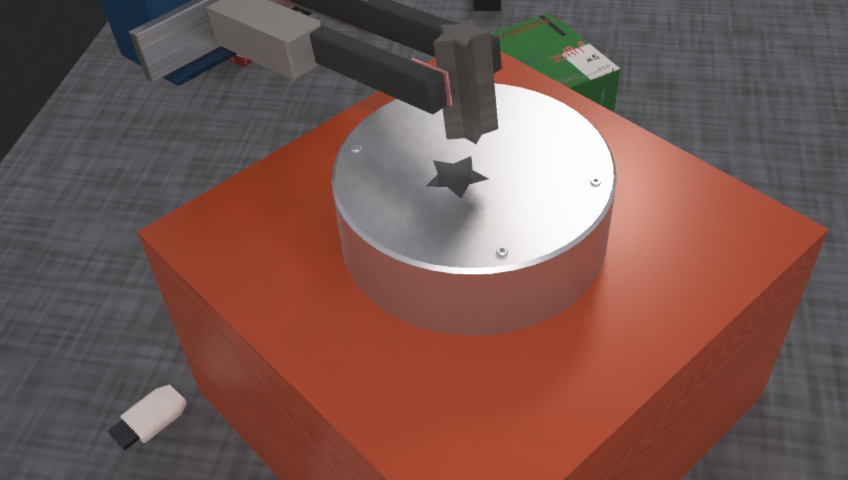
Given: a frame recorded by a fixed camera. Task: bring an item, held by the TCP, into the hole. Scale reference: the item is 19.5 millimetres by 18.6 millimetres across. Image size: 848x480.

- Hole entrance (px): (456, 175)
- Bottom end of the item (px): (471, 130)
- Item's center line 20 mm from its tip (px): (465, 84)
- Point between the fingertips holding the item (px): (469, 76)
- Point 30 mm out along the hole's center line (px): (454, 112)
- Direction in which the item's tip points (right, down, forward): [0.14, 0.75, 0.65]
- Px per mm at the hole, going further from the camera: 1.8
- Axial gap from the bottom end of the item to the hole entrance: 16.4 mm
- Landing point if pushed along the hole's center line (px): (471, 164)
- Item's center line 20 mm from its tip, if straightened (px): (470, 86)
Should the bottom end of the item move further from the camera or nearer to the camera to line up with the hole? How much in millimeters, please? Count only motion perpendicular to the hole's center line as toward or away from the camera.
6.4 mm nearer
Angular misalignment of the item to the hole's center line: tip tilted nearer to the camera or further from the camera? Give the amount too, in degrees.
5 deg nearer
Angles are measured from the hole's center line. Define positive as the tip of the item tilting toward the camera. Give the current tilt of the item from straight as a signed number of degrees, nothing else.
5
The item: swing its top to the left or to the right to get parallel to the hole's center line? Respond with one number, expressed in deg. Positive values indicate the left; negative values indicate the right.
-5
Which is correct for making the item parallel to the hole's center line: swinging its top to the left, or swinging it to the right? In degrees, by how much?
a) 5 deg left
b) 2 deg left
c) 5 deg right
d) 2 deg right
c
